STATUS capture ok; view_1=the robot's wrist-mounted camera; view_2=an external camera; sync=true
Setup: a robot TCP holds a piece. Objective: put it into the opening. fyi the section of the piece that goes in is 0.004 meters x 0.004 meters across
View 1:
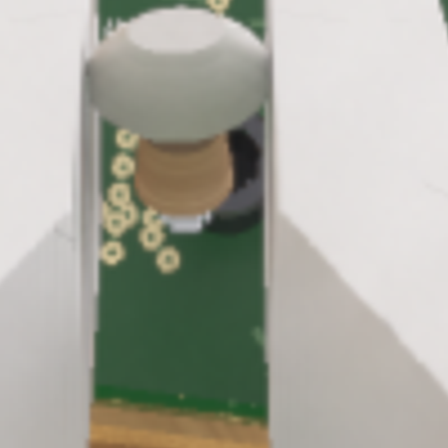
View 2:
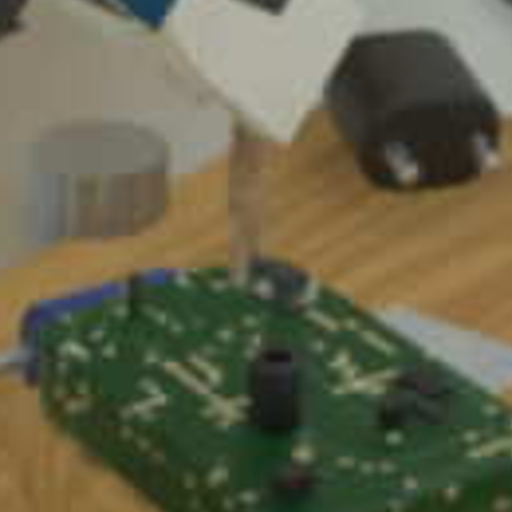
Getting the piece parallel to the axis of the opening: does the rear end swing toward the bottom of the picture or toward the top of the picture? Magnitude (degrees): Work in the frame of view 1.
0 deg
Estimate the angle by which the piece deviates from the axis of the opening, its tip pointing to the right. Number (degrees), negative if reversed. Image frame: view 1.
0
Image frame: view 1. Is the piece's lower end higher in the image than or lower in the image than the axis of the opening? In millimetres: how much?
Lower, 4.9 mm
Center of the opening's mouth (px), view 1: (227, 159)
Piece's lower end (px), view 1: (185, 203)
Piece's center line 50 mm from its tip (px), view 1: (178, 63)
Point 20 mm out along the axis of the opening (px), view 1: (230, 114)
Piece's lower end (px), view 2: (242, 283)
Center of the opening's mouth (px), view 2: (276, 356)
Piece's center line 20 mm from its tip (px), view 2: (247, 159)
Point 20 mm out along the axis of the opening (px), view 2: (282, 238)
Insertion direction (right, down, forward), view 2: [0.04, 0.78, 0.62]
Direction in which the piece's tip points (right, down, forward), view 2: [0.03, 0.78, 0.62]
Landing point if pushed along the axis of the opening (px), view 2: (239, 359)
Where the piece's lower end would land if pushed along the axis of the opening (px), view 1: (186, 226)
